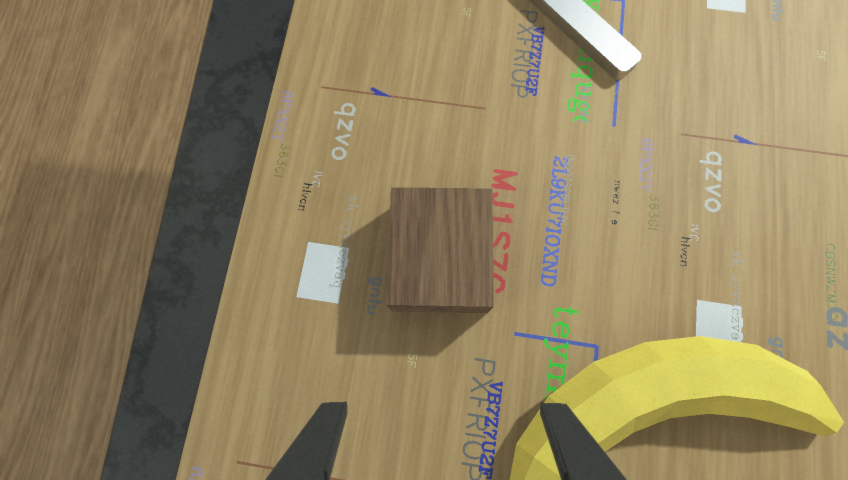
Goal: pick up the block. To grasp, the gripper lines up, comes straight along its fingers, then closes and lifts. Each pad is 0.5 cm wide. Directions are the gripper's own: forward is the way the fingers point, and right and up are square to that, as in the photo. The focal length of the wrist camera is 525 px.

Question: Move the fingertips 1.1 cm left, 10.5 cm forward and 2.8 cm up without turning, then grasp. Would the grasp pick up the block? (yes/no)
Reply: no

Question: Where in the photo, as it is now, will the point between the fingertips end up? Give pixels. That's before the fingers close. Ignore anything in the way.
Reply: (418, 241)

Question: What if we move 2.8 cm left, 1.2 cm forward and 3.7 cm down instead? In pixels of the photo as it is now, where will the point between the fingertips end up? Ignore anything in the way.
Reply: (369, 472)

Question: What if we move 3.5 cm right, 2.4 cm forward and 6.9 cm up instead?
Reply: (543, 196)

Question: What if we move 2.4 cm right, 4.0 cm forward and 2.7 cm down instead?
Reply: (498, 408)

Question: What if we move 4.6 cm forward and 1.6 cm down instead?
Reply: (441, 377)
